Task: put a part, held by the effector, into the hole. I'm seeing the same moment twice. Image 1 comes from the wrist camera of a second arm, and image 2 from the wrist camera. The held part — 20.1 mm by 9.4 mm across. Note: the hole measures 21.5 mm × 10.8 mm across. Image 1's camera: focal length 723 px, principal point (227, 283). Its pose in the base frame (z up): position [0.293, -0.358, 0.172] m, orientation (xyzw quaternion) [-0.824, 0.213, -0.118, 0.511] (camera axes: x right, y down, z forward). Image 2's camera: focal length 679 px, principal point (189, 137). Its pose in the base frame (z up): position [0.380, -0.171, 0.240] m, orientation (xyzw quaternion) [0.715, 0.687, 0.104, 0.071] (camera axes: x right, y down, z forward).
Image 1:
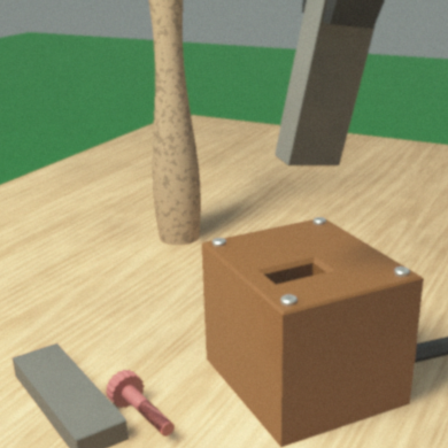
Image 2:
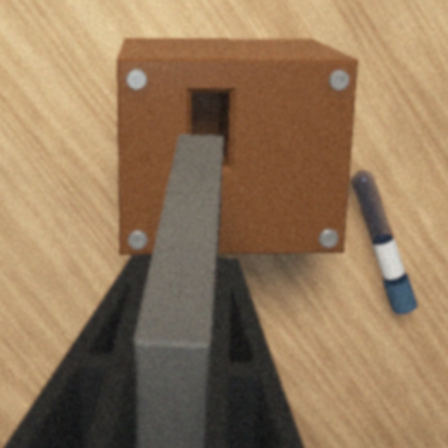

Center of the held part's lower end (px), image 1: (306, 161)
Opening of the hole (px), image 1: (295, 270)
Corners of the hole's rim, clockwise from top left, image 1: (263, 270), (313, 258), (328, 269), (277, 282)
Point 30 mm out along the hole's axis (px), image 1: (297, 192)
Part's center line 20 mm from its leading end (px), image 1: (320, 102)
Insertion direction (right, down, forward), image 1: [0.02, 0.89, 0.45]
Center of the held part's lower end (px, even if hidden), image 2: (200, 176)
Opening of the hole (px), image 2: (210, 131)
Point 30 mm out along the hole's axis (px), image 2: (220, 160)
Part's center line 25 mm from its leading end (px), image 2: (192, 236)
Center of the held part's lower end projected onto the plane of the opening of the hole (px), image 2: (190, 130)
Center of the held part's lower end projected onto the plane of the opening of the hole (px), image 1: (303, 276)
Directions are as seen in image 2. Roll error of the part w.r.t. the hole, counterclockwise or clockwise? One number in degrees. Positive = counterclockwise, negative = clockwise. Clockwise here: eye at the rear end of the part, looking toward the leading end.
0
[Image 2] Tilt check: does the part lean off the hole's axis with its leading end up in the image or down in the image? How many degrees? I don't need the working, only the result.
9° up
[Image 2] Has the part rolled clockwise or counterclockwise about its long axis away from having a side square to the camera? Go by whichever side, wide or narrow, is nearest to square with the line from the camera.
Counterclockwise
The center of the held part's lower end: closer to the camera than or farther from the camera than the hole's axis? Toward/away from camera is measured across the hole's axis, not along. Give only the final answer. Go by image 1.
Closer
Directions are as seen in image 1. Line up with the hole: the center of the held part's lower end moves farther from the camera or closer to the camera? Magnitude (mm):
5 mm farther
